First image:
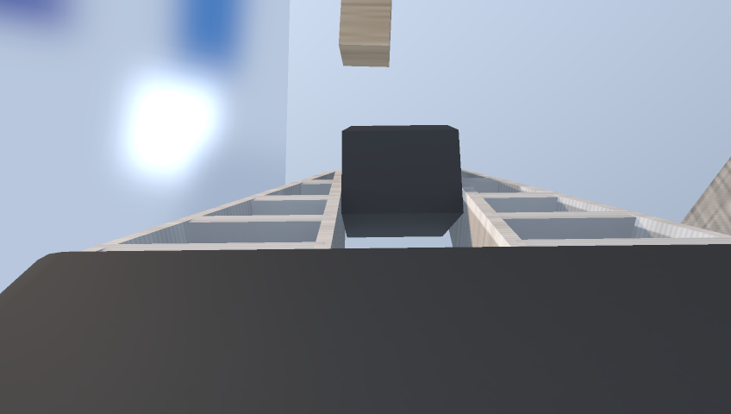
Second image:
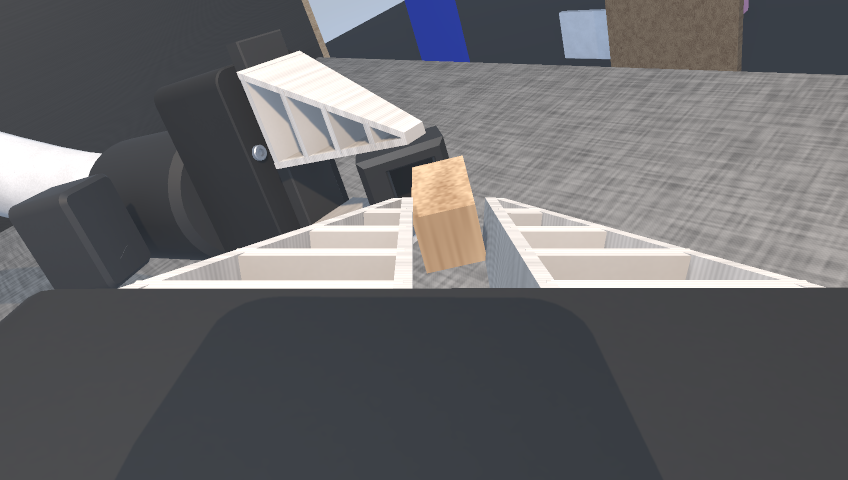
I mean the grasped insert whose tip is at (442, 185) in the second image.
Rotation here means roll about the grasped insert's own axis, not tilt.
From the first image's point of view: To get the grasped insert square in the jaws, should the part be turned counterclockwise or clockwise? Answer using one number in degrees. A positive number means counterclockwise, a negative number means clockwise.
+14
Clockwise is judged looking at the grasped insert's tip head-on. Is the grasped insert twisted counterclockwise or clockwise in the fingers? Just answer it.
clockwise
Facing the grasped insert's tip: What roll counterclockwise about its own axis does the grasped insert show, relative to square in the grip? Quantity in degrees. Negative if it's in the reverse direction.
-14
